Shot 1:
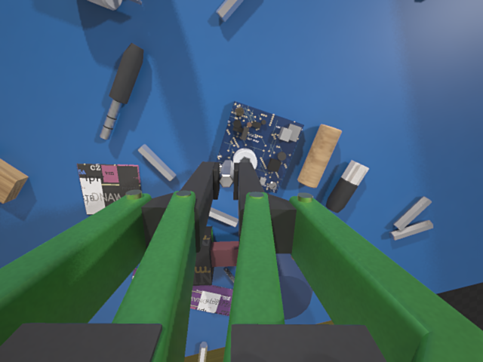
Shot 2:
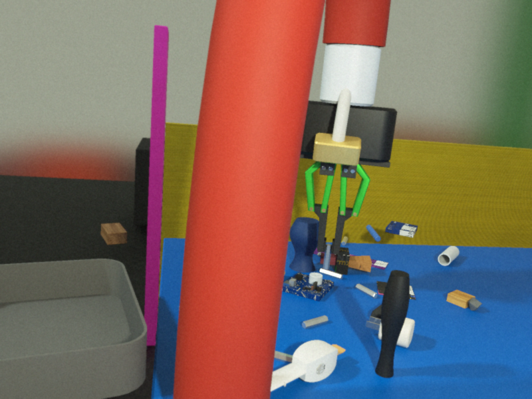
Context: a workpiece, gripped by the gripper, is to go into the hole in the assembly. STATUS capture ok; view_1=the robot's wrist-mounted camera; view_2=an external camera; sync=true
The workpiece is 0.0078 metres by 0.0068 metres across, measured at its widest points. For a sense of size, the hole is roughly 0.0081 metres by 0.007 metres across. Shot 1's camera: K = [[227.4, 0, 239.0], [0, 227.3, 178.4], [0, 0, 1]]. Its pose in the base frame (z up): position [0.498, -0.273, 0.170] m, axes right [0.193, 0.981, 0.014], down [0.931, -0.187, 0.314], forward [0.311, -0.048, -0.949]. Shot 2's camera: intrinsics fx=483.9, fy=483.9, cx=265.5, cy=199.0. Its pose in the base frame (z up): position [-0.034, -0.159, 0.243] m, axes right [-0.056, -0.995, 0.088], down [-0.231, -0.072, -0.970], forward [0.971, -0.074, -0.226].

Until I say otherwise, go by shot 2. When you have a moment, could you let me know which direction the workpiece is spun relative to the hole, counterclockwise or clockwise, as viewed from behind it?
Counterclockwise

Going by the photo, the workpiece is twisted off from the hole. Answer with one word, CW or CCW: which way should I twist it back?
CW

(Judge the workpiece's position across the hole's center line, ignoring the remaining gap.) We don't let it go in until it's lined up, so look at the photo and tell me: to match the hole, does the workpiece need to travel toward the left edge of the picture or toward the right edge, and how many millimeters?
Toward the left edge, 11.3 mm

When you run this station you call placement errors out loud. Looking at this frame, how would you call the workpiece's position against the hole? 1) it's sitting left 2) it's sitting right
2

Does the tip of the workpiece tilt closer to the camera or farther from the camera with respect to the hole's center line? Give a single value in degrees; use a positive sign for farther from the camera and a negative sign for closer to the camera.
0
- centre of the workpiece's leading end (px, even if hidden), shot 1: (228, 165)
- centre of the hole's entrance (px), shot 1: (245, 163)
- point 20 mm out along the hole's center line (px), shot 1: (246, 171)
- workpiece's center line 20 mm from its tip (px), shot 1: (227, 174)
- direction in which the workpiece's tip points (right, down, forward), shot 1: [-0.01, -0.31, 0.95]
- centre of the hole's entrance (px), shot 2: (316, 274)
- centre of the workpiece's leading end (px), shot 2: (325, 268)
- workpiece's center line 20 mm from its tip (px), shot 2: (327, 253)
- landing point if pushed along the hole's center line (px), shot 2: (325, 276)
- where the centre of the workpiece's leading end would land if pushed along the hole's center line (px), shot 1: (228, 161)

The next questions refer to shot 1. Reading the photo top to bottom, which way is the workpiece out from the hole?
Toward the top

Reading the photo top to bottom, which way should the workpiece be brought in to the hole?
Toward the bottom
